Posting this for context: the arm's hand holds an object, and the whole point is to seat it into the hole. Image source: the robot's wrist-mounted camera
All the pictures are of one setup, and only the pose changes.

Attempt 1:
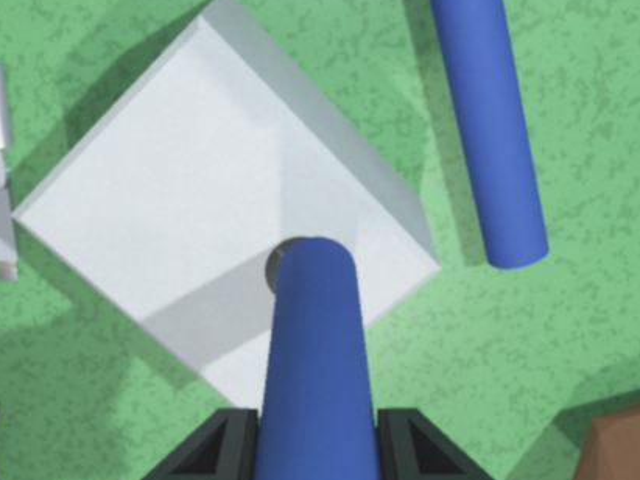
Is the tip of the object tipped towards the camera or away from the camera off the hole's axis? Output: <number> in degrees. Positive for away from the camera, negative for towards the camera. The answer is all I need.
3.4
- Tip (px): (317, 273)
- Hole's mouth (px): (303, 272)

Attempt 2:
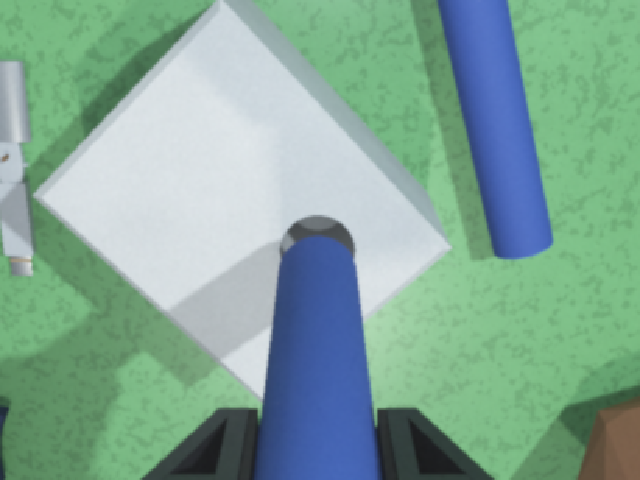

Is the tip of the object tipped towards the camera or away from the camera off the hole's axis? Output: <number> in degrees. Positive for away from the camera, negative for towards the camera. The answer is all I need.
0.0
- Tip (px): (317, 273)
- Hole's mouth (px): (317, 251)

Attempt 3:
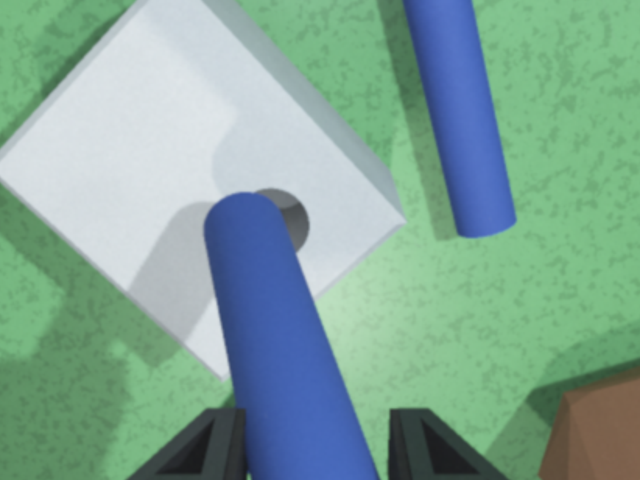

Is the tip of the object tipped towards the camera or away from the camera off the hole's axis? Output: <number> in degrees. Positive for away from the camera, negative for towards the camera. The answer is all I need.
-6.7
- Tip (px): (243, 229)
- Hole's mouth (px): (271, 225)
